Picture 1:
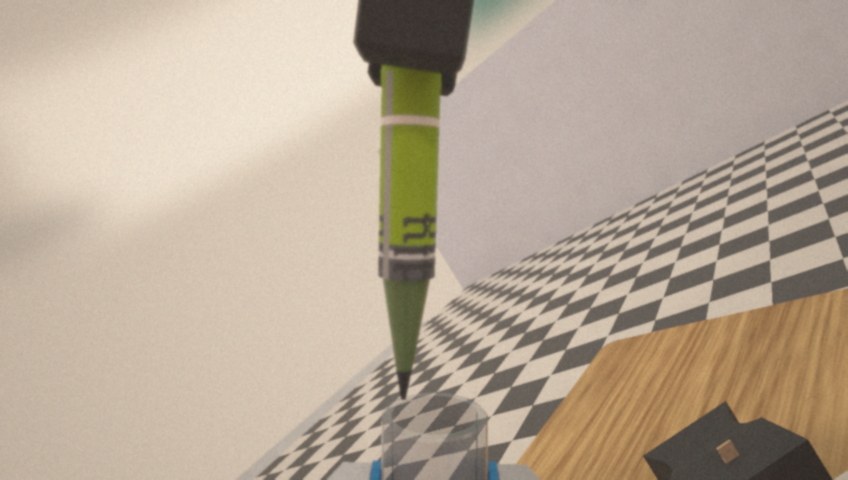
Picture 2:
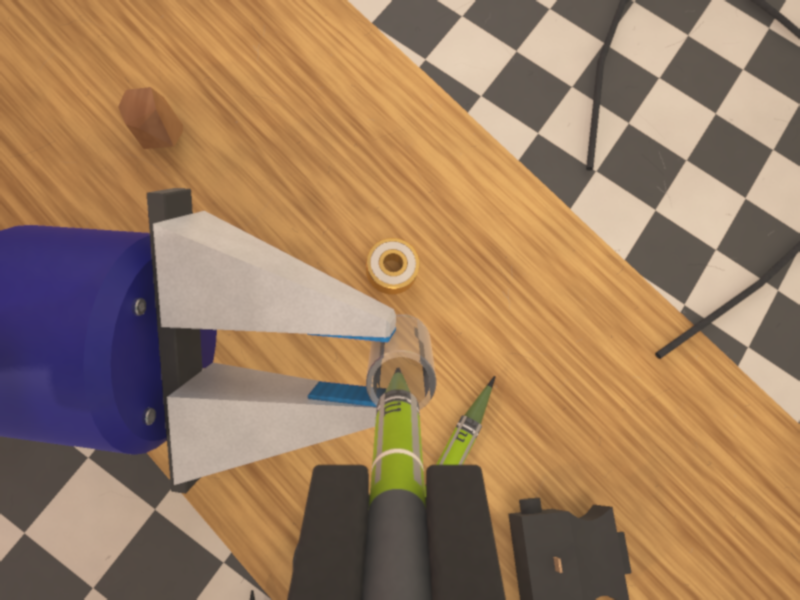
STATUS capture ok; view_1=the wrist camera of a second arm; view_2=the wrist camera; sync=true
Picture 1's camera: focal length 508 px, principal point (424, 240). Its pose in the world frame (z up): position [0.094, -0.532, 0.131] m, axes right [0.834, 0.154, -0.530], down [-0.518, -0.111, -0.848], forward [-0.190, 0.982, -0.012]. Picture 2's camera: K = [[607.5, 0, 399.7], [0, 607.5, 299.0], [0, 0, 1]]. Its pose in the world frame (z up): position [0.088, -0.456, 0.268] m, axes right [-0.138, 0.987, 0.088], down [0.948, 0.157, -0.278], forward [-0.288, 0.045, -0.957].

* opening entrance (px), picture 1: (434, 413)
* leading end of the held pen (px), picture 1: (403, 398)
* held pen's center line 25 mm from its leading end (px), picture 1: (406, 262)
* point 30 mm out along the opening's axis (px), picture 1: (435, 250)
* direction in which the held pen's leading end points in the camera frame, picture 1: [-0.03, 0.99, 0.11]
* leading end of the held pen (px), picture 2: (398, 368)
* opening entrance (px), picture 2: (401, 383)
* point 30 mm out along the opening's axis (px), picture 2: (401, 437)
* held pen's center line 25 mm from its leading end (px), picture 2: (397, 413)
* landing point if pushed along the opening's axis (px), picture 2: (398, 364)
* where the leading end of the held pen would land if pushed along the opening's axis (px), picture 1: (403, 415)
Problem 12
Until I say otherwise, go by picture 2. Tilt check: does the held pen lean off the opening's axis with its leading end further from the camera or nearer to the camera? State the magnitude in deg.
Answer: 2 degrees nearer
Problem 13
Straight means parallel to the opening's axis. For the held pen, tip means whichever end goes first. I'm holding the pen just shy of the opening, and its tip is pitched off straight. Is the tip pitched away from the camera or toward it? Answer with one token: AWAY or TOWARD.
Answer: TOWARD
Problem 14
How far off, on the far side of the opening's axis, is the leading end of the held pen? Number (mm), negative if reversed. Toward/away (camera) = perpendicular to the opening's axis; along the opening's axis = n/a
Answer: -5.7
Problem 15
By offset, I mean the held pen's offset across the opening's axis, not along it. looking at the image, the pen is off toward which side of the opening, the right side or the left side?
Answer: the left side
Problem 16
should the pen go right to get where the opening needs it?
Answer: yes
